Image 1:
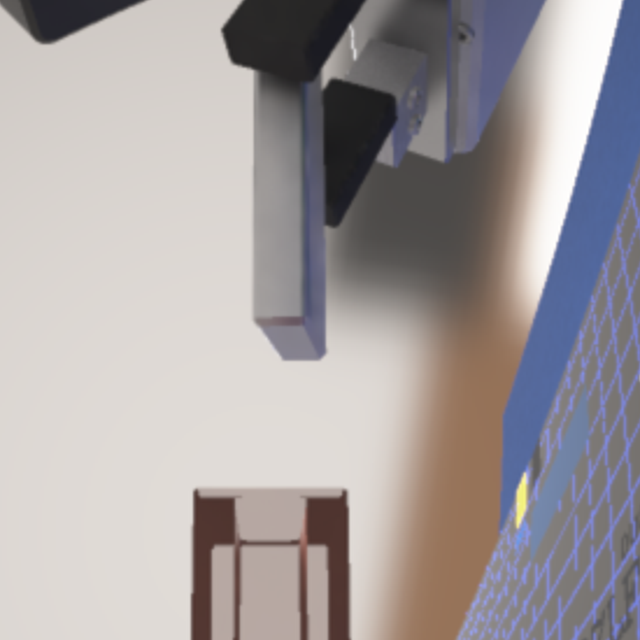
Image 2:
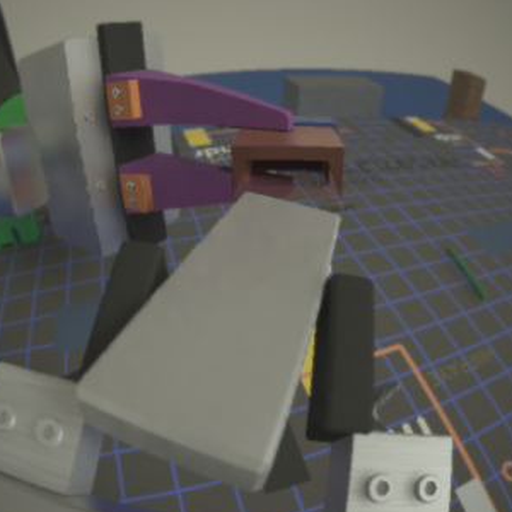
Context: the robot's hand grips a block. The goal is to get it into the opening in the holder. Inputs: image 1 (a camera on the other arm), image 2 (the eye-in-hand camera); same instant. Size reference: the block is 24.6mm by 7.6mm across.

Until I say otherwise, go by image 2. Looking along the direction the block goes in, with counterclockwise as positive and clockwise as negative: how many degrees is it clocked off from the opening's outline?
-9.1°

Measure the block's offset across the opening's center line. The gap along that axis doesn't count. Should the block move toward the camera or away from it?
toward

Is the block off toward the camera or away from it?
away

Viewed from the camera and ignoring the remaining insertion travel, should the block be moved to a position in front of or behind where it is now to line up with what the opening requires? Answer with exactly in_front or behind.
in_front

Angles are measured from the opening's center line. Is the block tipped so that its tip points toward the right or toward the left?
Its tip points toward the right.
